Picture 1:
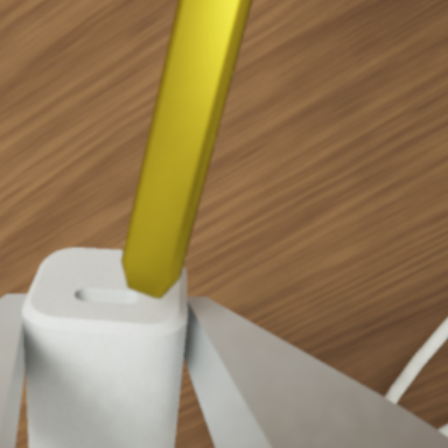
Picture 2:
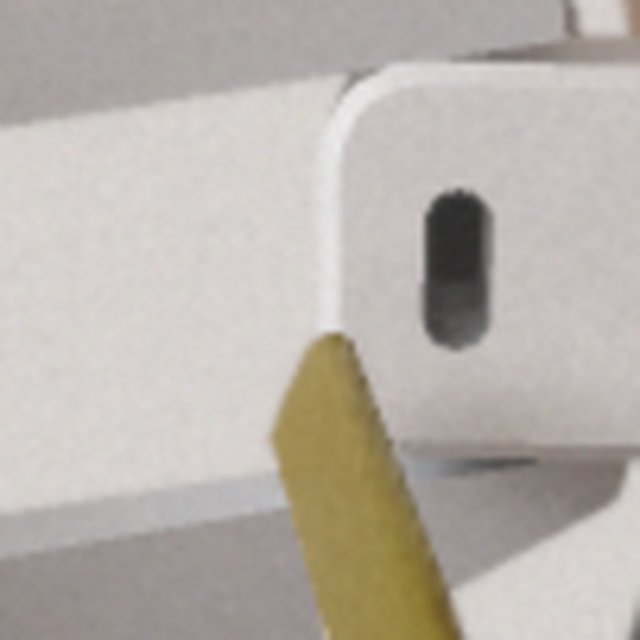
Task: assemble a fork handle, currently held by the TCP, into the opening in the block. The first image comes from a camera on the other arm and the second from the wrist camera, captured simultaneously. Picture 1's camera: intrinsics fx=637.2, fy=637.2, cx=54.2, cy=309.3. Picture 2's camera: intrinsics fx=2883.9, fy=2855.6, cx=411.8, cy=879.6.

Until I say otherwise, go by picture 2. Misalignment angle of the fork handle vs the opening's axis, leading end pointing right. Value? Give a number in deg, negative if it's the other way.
-9

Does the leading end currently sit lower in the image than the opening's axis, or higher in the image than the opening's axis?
lower

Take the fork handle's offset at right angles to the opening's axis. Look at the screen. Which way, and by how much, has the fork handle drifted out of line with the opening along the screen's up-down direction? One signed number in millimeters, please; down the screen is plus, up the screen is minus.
+7 mm

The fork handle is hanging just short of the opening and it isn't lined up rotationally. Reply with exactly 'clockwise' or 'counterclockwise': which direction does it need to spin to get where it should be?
counterclockwise

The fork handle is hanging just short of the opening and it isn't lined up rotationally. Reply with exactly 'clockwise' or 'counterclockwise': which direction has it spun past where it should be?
clockwise

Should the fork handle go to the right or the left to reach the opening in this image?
The right

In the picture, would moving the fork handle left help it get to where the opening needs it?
No

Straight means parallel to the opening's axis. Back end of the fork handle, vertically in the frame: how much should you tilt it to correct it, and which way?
9°, up
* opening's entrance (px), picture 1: (106, 295)
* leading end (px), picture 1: (144, 292)
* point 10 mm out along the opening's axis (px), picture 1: (108, 245)
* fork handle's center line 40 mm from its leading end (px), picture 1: (208, 22)
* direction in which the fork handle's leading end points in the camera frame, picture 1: [-0.17, 0.91, 0.38]
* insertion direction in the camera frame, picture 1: [0.02, 0.87, 0.50]
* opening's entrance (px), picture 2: (457, 270)
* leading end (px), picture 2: (306, 378)
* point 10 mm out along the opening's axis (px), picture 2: (458, 290)
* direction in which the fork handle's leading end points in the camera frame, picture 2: [-0.14, -0.49, 0.86]
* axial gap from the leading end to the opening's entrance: 7 mm
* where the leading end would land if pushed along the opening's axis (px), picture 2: (310, 361)
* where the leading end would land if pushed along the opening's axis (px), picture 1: (142, 330)

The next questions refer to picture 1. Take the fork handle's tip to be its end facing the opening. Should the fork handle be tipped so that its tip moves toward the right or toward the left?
Its tip should move toward the right.

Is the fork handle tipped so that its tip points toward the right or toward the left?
Its tip points toward the left.
